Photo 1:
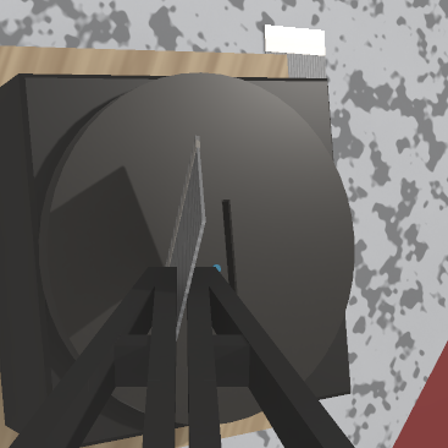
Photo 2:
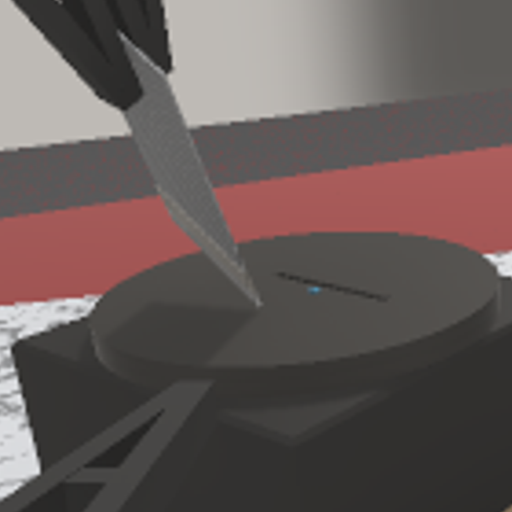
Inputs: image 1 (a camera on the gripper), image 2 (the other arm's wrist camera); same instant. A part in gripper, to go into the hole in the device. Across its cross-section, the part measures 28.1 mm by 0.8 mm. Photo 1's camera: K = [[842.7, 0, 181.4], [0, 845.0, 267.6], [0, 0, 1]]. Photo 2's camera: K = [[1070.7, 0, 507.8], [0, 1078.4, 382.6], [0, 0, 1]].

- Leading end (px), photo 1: (181, 203)
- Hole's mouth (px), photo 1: (231, 267)
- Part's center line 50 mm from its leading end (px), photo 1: (181, 302)
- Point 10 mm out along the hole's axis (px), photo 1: (255, 267)
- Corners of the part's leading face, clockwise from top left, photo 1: (194, 137), (198, 138), (169, 265), (165, 264)
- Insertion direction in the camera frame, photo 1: [-0.46, 0.01, 0.89]
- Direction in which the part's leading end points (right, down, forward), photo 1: [0.00, -0.36, 0.93]
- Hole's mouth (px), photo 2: (329, 286)
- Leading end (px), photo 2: (215, 261)
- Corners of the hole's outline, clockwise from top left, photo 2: (274, 275), (280, 273), (388, 297), (383, 300)
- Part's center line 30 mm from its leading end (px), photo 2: (163, 144)
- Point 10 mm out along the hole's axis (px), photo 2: (323, 234)
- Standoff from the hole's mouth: 7 mm
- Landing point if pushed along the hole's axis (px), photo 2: (221, 295)
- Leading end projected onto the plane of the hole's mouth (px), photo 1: (167, 205)
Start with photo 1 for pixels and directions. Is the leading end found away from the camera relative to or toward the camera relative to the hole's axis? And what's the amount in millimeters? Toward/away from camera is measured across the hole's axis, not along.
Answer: Toward, 14 mm
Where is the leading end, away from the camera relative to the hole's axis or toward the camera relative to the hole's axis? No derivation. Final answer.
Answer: Toward
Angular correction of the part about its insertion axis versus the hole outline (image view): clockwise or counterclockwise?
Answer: counterclockwise
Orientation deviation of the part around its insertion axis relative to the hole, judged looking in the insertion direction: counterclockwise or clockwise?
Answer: clockwise
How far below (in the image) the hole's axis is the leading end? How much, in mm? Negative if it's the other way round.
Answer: -14
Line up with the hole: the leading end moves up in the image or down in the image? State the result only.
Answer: Down
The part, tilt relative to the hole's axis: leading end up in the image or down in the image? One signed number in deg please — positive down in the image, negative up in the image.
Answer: -19
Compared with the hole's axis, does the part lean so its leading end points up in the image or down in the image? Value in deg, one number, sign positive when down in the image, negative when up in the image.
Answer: -19
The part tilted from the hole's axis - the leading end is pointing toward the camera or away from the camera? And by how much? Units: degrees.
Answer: Away, 29°
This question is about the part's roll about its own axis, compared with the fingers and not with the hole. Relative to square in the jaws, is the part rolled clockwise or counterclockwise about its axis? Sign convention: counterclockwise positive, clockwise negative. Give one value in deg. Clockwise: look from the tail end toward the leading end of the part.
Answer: -12
